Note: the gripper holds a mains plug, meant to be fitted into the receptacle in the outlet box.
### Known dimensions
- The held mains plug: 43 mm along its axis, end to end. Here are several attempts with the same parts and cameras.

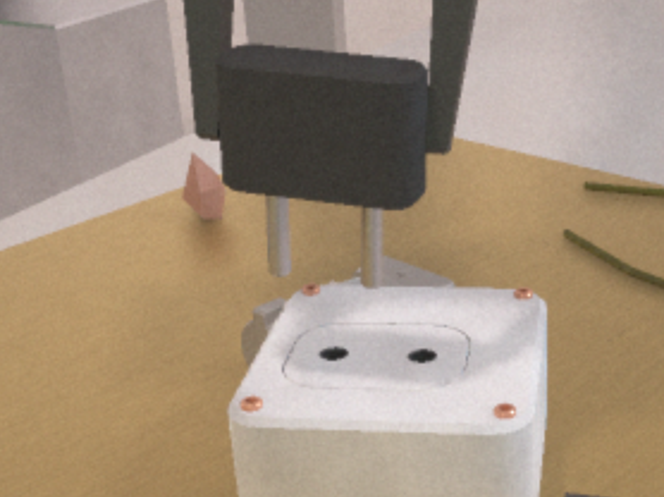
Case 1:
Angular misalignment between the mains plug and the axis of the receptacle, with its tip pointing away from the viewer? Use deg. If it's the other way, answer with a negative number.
1
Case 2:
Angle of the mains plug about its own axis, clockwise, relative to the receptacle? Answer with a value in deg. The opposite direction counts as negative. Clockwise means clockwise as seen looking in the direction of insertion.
8
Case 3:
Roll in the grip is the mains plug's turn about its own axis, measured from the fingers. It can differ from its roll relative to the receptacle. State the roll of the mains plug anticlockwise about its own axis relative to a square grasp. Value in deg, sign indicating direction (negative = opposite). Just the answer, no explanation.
-9
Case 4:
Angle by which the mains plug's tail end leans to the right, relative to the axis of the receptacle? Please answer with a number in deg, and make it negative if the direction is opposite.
3
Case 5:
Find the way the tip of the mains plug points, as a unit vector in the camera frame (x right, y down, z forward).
[-0.03, 0.89, 0.45]

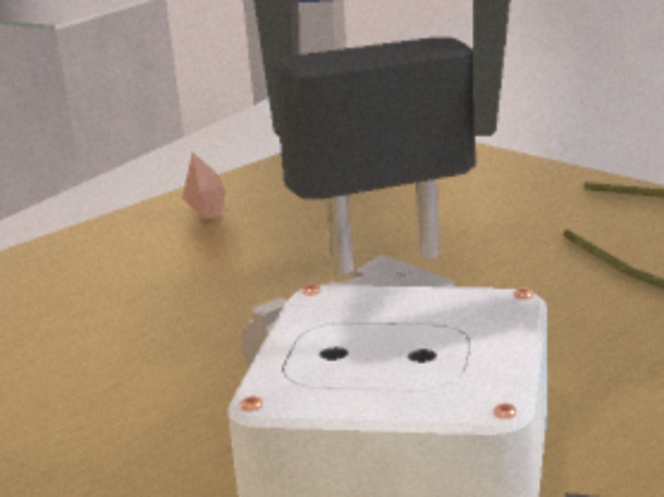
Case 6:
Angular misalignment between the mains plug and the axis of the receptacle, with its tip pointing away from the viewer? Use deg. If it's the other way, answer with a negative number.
0
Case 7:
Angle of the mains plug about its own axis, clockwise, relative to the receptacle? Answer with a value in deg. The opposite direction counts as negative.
-31
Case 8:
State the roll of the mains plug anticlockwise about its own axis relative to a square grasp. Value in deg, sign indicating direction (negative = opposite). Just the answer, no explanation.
27
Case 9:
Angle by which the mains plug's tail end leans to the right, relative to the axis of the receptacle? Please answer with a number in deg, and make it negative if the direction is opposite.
0
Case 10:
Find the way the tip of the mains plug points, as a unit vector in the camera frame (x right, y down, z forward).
[0.02, 0.89, 0.45]
